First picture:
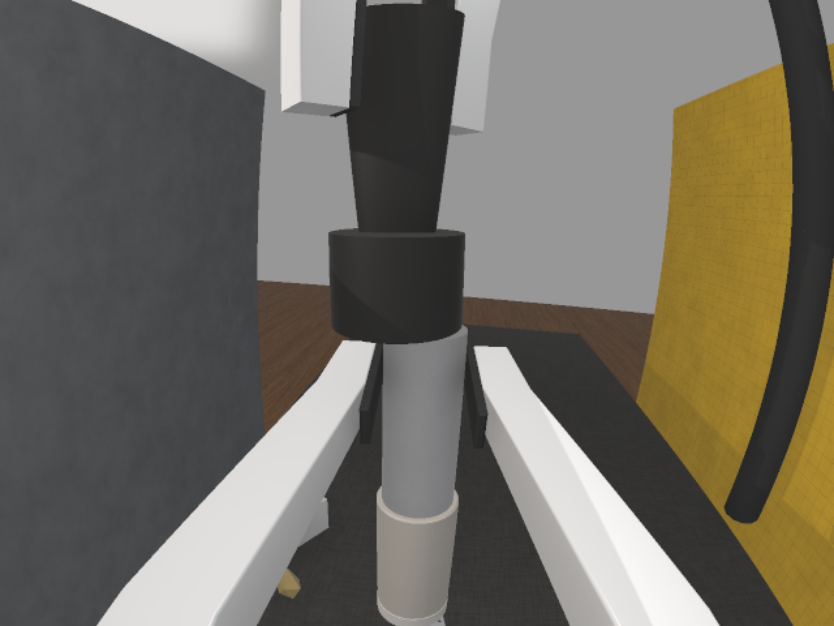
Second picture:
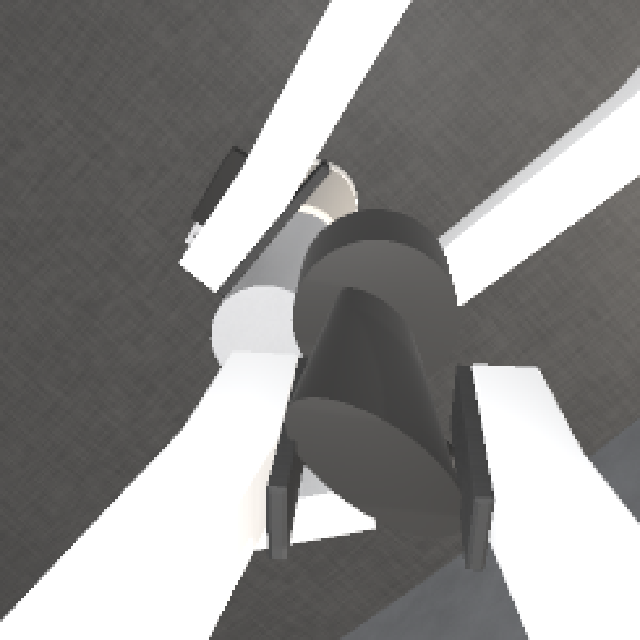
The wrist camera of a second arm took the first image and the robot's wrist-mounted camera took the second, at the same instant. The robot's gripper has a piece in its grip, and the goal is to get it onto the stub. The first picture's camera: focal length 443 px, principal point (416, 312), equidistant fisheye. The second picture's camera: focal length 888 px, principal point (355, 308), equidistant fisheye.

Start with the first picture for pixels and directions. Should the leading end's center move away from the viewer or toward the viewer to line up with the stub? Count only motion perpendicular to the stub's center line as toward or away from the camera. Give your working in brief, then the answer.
The first picture: leading end at (396, 323), stub at (425, 327)
The second picture: leading end at (375, 281), stub at (266, 339)
Let g be the gap along the axis, d the offset away from the first picture's camera, and s the offset to the right in the first picture
s ≈ -7.0 mm
In the first picture it looks 0.6 mm out along the axis: 0.96 g + 0.27 d + 0.01 s = 0.6
In the second picture it looks -16.7 mm out along the axis: 0.42 g + 0.85 d - 0.31 s = -16.7
Solving: g = 8.1 mm, d = -26.2 mm
Answer: away

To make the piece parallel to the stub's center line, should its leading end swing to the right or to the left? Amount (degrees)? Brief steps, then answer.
Leading end at (396, 323)
50 mm back along its center line: (399, 84)
If it were straight, that would be at (405, 85)
The difference has a component of 5.8 px to the left
At about 4.93 px/mm, that's 5.8 / 4.93 = 1.2 mm
Its back end leans asin(1.2 / 50) = 1° that way, so its leading end points to the right
Answer: left, 1°

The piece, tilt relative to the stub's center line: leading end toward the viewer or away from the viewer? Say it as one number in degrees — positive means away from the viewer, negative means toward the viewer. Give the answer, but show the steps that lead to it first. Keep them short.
If it were straight, the piece would be seen about 75° from end-on
It's seen about 74° from end-on
Its back end leans 75 - 74 = 1° toward the viewer, so its leading end points away from the viewer
Answer: 1
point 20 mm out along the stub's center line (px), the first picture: (429, 254)
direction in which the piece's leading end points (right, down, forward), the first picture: [-0.01, 0.97, 0.25]
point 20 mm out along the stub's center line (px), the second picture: (252, 383)
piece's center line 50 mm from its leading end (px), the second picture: (377, 407)
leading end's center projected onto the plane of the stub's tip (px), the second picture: (376, 267)
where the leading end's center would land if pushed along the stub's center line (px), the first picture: (395, 358)
